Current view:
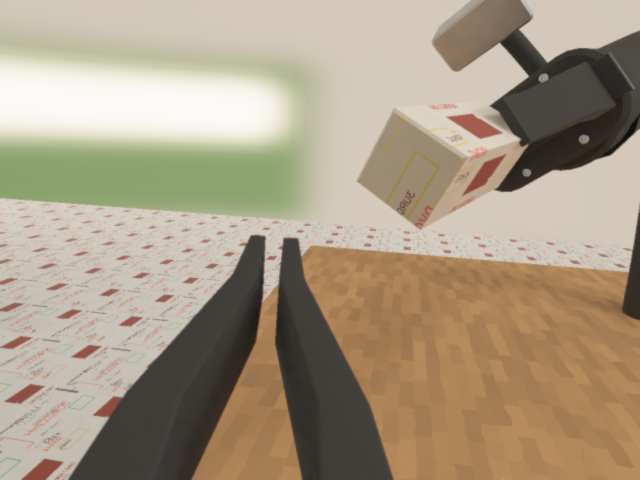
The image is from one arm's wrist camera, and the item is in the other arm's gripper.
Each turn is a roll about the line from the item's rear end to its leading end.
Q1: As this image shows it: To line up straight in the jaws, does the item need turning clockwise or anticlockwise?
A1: Clockwise
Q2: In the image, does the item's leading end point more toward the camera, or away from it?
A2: Toward
